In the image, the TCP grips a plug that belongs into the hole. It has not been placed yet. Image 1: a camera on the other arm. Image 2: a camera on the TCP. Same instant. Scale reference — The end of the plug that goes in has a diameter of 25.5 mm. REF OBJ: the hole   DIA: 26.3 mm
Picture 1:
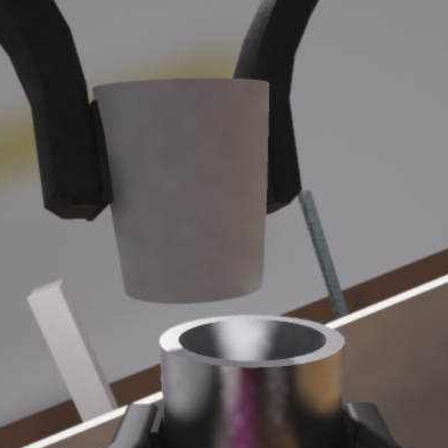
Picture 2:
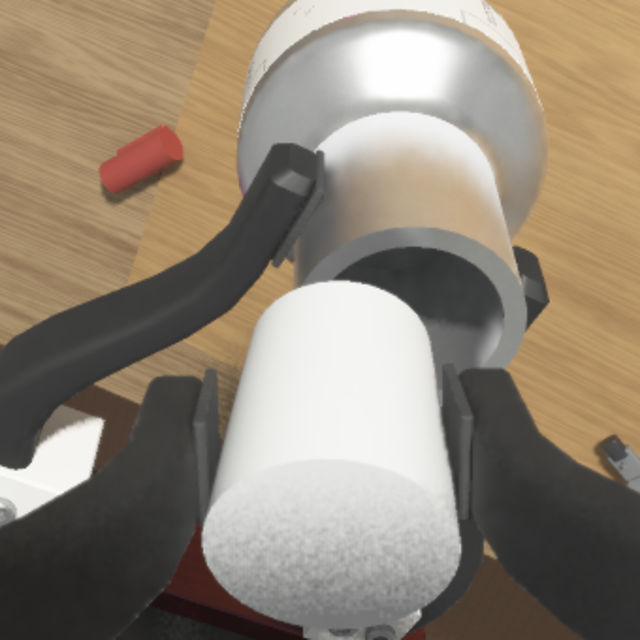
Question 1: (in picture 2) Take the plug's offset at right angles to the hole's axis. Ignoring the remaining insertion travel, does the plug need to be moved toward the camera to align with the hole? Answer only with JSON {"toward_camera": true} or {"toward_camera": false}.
{"toward_camera": false}
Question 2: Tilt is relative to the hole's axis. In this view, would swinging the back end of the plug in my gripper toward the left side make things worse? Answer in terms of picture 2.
Yes
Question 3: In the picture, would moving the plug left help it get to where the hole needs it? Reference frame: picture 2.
No
